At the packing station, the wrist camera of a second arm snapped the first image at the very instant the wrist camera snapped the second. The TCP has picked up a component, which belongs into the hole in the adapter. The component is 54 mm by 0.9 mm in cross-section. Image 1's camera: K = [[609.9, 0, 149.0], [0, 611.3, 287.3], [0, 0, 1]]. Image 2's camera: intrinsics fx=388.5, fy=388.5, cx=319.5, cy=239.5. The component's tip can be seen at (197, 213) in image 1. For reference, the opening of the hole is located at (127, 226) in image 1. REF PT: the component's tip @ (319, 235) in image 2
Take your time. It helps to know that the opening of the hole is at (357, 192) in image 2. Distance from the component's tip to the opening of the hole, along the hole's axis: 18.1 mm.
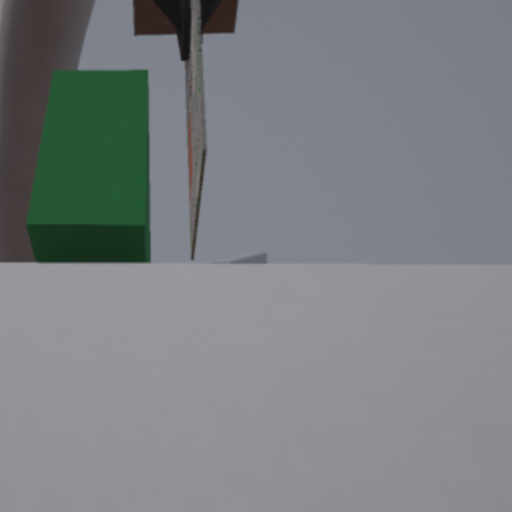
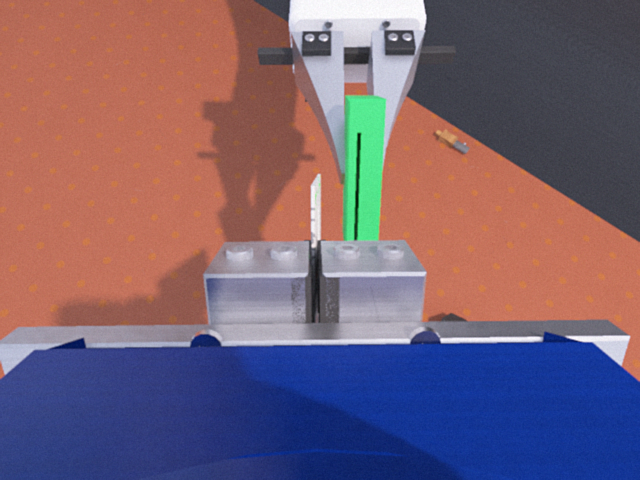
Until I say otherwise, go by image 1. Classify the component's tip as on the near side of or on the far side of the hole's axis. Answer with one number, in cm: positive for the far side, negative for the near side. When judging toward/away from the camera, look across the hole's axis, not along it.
1.49
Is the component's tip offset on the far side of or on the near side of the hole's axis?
Far side
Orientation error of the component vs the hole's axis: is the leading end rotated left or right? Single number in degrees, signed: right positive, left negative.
0
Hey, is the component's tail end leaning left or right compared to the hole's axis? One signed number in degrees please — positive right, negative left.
0
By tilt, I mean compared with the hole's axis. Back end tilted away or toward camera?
toward
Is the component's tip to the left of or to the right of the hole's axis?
Right
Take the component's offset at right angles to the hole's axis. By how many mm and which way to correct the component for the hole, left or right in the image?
17.4 mm left
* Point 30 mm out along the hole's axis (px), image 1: (131, 140)
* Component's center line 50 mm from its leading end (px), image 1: (192, 72)
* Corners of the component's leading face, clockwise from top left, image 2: (318, 177), (320, 177), (320, 289), (318, 289)
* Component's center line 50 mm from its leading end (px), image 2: (317, 263)
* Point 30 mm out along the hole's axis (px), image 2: (362, 212)
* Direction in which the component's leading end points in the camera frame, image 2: [0.01, -0.20, 0.98]
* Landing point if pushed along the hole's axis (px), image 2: (320, 221)
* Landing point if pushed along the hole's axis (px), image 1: (200, 266)
